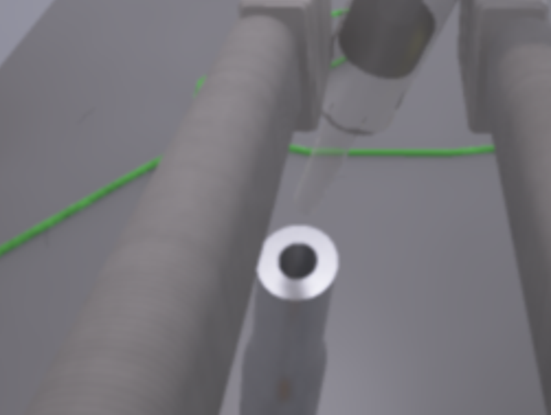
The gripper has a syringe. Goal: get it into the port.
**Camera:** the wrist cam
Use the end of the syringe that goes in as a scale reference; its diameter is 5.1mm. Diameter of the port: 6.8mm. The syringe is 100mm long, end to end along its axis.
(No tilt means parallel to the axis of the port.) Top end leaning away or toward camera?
toward
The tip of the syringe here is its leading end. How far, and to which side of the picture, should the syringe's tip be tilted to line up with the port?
11° to the right
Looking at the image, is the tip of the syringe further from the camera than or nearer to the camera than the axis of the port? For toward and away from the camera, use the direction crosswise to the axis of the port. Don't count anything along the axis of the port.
further
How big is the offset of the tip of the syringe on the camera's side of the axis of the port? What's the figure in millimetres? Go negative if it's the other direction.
-1.2
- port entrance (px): (297, 260)
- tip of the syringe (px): (306, 202)
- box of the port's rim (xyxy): [277, 242, 318, 280]
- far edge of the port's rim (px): (300, 242)
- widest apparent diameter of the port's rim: 41 px
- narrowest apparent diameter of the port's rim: 37 px
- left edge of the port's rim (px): (277, 259)
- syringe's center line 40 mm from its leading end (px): (393, 15)
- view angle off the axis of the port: 33°
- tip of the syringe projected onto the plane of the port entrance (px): (299, 254)
